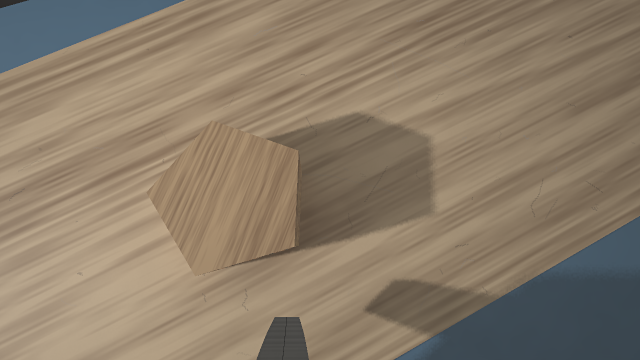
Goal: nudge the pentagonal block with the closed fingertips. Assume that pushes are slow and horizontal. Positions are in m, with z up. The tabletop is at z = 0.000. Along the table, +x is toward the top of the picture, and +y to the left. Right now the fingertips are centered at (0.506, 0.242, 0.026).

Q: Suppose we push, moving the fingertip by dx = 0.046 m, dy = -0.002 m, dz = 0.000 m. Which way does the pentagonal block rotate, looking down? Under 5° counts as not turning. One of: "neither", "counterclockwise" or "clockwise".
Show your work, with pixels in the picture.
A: The push goes from (287, 326) to (294, 212).
In the picture, it goes mostly up.
The center of mass is at (240, 201).
The push's line passes right of the center of mass.
Pushing up, right of the center of mass, turns it counterclockwise.
Answer: counterclockwise

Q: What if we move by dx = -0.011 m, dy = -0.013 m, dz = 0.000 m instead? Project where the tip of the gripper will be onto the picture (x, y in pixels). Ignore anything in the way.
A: (319, 358)
